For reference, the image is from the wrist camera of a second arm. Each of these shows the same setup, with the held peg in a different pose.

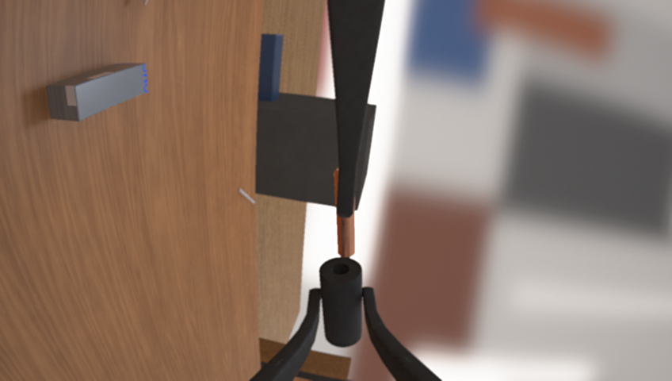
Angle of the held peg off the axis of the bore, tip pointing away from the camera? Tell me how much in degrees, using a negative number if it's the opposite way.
-2

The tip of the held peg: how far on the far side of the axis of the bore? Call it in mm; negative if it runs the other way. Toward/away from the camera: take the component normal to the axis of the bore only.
-5.2
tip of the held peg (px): x=346, y=254
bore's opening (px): x=340, y=268
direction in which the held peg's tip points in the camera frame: [0.04, 0.91, 0.41]

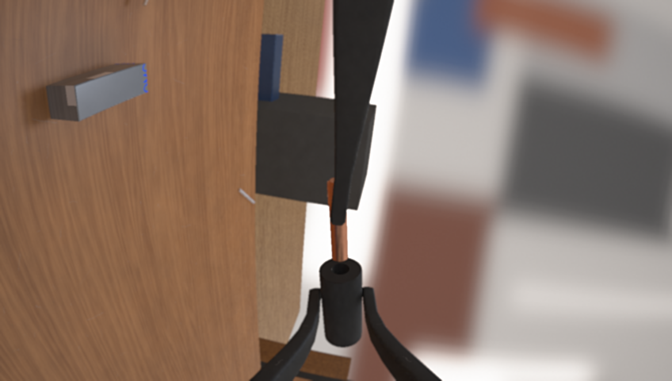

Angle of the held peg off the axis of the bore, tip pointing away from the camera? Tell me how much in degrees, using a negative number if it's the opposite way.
0

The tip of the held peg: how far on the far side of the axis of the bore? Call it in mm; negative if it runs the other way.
0.0
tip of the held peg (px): x=340, y=258
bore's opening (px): x=340, y=268
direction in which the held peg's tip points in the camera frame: [0.04, 0.90, 0.44]

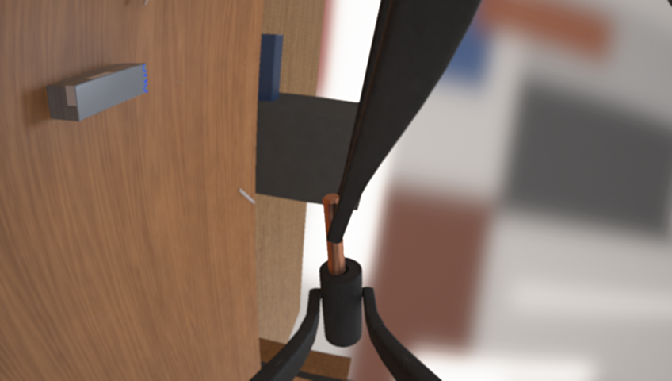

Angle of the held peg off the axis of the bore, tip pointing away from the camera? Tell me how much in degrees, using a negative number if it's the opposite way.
0

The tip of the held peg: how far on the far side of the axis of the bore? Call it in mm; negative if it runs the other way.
-1.7
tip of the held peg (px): x=336, y=271
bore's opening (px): x=340, y=268
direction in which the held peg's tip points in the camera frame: [0.05, 0.89, 0.45]

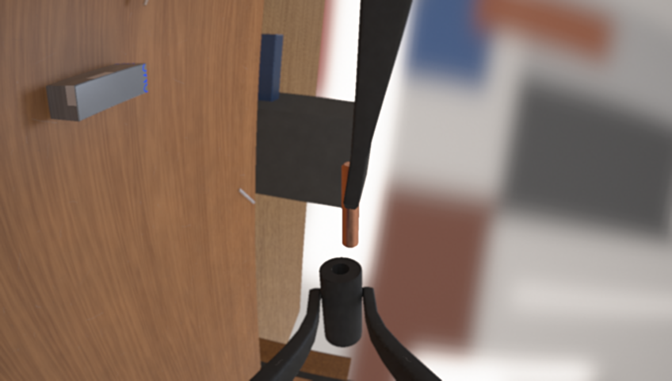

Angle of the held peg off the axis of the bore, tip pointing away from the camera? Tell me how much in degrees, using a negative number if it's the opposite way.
-1

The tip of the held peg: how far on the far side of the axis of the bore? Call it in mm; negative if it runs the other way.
1.9
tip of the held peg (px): x=350, y=245
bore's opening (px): x=340, y=268
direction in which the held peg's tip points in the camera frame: [0.01, 0.91, 0.42]

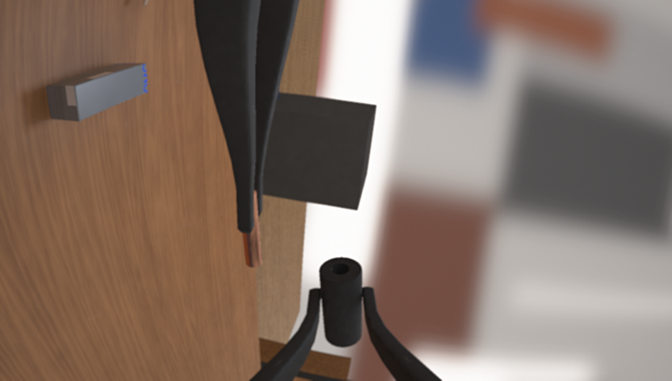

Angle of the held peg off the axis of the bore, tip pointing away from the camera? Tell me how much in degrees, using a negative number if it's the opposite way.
-1

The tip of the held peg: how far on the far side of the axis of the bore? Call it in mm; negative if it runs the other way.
7.0
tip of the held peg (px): x=253, y=264
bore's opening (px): x=340, y=268
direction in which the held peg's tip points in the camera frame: [-0.04, 0.91, 0.42]

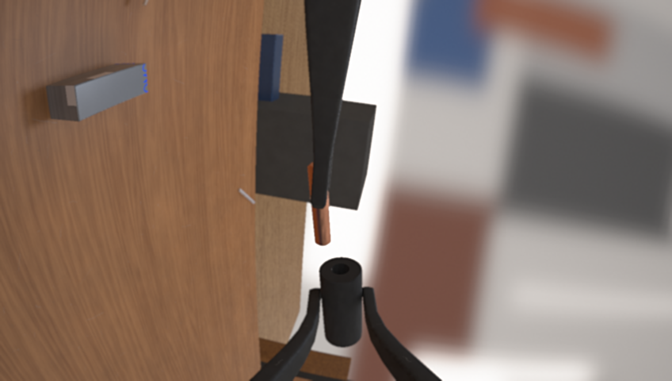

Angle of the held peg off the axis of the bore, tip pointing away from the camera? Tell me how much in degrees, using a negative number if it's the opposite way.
0

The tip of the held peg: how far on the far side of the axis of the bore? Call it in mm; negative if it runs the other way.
4.4
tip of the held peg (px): x=323, y=242
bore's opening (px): x=340, y=268
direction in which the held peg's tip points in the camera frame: [0.05, 0.90, 0.44]

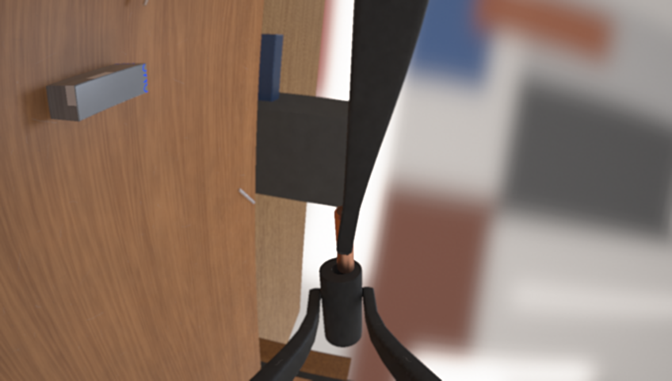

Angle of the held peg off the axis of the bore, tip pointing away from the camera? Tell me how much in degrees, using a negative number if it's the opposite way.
18

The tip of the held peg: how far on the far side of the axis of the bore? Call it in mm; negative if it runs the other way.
-0.5
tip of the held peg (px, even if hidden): x=345, y=267
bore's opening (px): x=340, y=268
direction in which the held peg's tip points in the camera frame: [0.04, 0.72, 0.69]

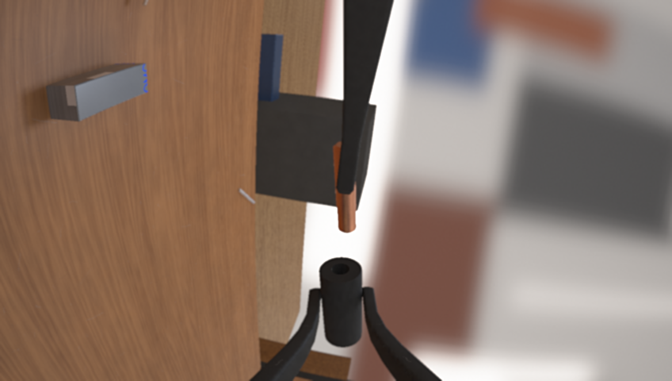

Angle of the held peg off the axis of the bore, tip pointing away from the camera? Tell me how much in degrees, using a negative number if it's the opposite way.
6

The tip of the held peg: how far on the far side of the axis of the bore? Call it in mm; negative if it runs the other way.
-3.4
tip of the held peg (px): x=347, y=229
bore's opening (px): x=340, y=268
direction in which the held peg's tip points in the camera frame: [0.05, 0.84, 0.53]
